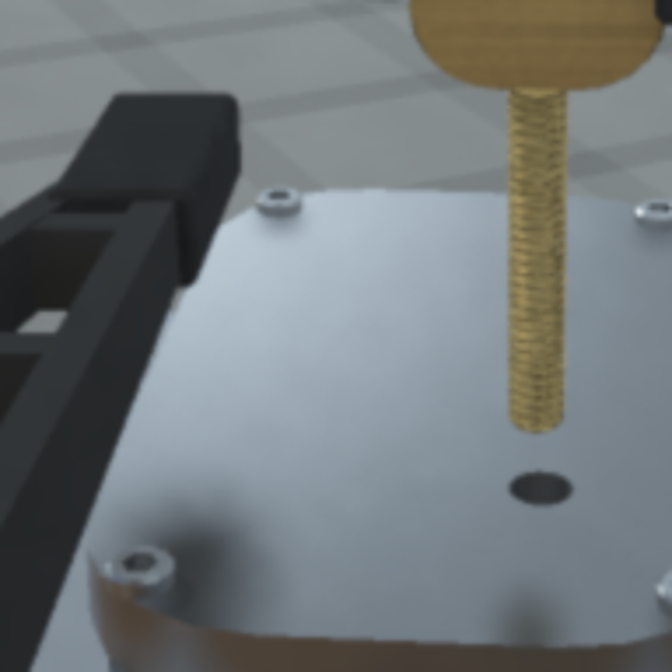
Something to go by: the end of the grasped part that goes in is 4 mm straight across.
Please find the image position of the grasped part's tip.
[536, 418]
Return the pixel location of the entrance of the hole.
[541, 488]
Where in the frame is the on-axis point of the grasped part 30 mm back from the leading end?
[538, 22]
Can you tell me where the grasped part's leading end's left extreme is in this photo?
[508, 417]
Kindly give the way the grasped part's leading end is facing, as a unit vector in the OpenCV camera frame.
[0.01, 0.88, 0.47]
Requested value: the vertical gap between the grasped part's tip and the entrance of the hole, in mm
8.0 mm
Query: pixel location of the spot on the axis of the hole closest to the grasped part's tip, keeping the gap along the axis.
[543, 391]
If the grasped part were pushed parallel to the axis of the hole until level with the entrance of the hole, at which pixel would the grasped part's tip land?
[533, 516]
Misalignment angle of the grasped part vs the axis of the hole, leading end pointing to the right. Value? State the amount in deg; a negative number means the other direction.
1
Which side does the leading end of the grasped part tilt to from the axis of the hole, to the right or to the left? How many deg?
right, 1 degree
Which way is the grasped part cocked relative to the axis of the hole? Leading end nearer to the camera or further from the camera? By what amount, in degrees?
further, 6 degrees
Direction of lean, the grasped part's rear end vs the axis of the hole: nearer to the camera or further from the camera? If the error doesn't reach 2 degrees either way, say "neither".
nearer
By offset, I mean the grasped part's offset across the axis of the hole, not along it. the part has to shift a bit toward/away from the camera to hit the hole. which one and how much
away, 3.8 mm
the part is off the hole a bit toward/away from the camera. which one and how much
toward, 3.8 mm
